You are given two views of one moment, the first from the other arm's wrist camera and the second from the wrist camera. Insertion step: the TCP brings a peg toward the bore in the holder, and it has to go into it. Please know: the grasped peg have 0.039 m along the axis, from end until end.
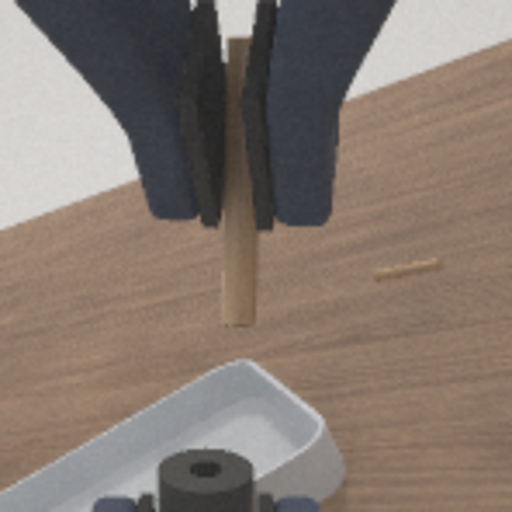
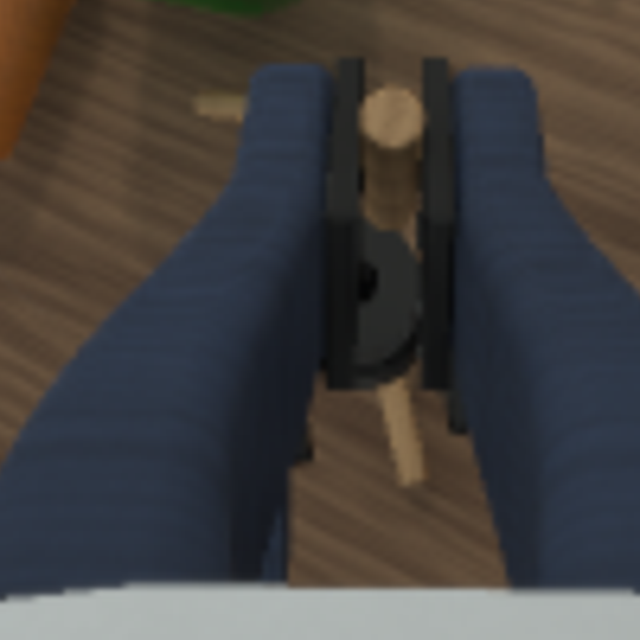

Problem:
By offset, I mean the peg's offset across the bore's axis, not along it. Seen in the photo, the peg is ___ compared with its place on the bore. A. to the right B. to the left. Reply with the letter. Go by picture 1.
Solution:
A
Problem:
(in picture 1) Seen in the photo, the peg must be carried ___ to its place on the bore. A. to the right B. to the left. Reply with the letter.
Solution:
B
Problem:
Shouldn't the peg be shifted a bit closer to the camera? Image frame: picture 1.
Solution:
Yes
